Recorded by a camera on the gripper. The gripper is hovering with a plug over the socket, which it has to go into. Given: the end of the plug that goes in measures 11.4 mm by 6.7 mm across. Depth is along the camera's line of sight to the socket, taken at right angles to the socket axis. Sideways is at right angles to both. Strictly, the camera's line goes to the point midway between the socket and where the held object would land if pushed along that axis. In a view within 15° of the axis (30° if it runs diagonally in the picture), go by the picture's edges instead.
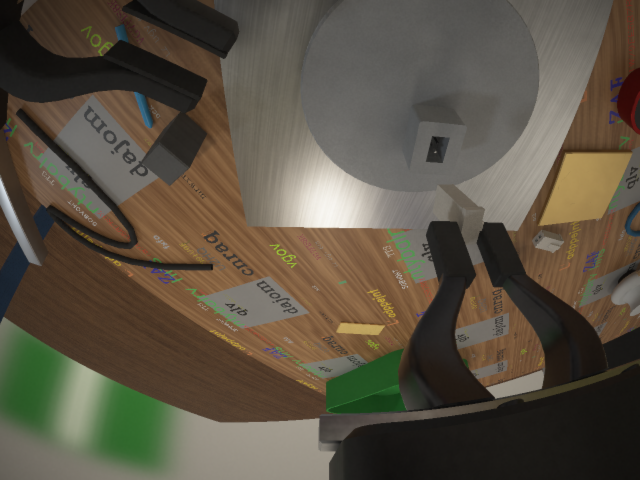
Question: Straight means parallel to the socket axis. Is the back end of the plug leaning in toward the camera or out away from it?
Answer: toward
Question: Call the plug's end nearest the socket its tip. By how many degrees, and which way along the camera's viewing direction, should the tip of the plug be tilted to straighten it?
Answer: 10° toward the camera
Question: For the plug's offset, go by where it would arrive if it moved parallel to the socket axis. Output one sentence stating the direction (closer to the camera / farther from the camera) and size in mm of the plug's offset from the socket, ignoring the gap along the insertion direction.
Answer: The plug is 8.2 mm farther from the camera.
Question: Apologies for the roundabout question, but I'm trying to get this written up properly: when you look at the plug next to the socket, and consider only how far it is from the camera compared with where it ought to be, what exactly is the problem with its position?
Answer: It's too far from the camera
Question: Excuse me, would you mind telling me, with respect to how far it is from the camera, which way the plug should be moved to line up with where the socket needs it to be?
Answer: Nearer the camera
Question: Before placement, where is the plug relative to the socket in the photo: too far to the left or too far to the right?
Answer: It's too far to the left.
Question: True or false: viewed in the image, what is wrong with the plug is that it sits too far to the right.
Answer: False
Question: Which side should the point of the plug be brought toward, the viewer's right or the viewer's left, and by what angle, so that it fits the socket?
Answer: The viewer's right, 15°
